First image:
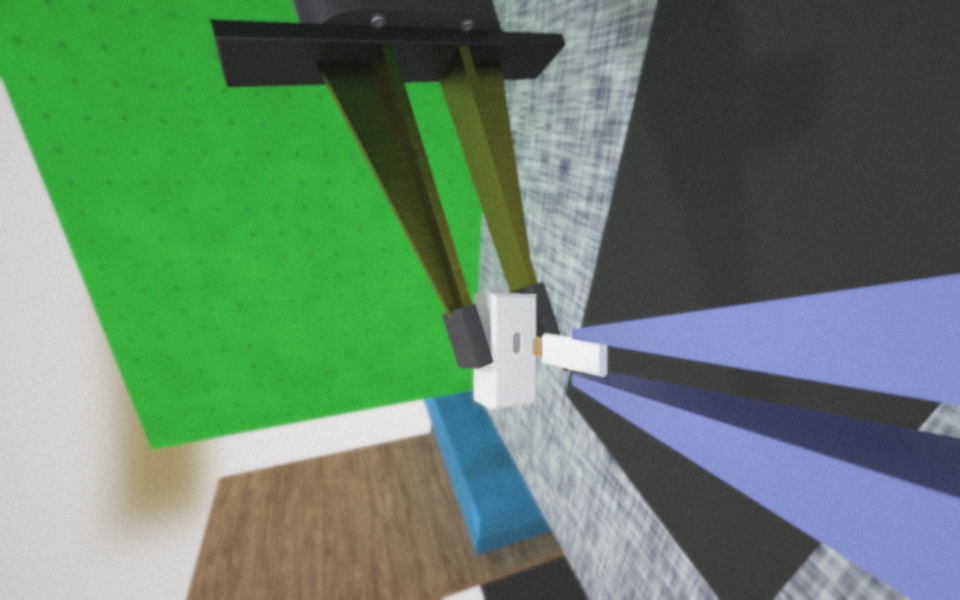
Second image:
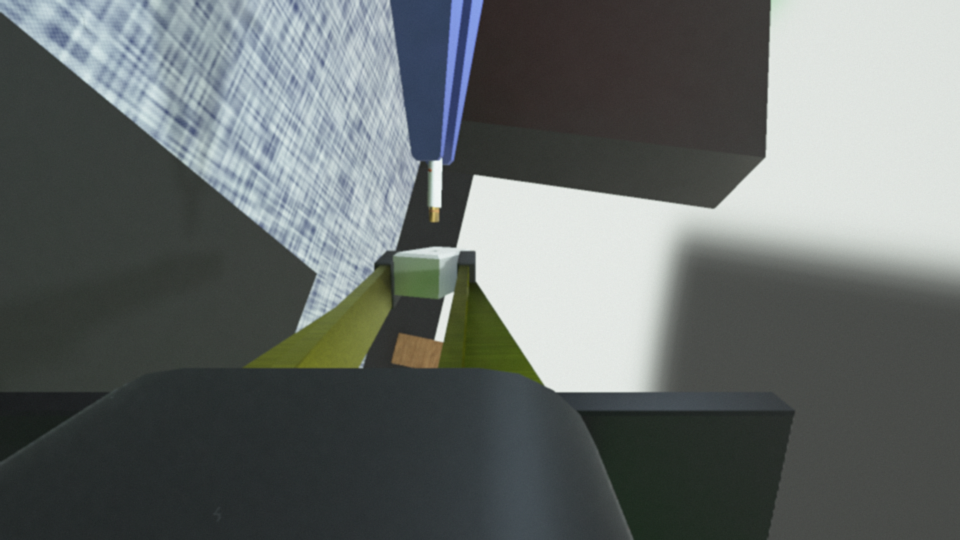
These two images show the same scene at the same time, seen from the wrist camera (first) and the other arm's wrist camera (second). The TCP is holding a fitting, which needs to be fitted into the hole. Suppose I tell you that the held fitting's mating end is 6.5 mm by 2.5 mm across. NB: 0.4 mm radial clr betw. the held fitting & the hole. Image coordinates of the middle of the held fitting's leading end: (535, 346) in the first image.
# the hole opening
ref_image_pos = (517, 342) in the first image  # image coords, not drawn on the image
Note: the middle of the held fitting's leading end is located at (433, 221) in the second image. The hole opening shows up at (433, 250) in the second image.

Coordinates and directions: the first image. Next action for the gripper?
It's lined up and straight, so guide it straight in.
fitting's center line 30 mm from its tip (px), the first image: (599, 358)
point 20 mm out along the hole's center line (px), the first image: (550, 349)
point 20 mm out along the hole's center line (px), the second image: (434, 201)
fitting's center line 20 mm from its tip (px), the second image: (435, 171)
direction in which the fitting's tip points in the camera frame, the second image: [-0.04, 0.99, 0.12]
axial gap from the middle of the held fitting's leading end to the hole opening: 12 mm
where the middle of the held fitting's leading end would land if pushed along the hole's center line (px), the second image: (433, 250)
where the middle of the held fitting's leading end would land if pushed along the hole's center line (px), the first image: (517, 342)
